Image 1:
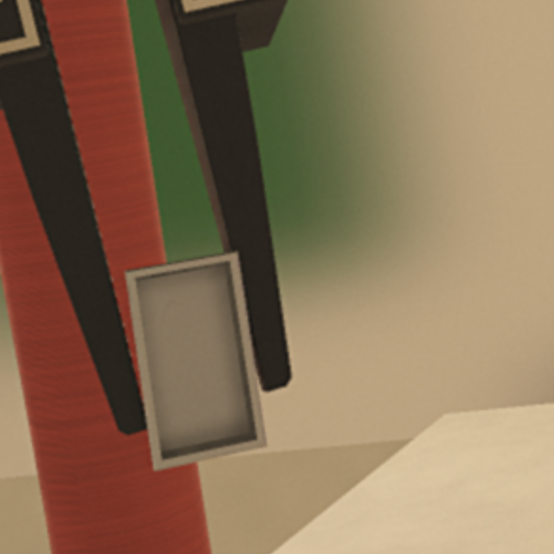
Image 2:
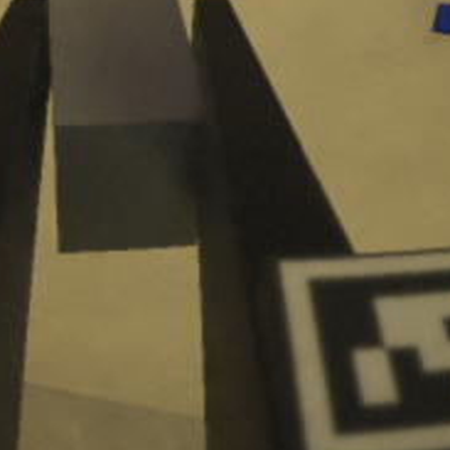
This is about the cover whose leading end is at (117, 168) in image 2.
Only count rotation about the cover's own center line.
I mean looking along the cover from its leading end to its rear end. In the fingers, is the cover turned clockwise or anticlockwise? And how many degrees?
6° clockwise
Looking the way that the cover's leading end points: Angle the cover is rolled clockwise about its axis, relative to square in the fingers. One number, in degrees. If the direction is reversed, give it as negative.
-6
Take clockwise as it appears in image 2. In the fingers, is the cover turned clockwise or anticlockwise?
Anticlockwise
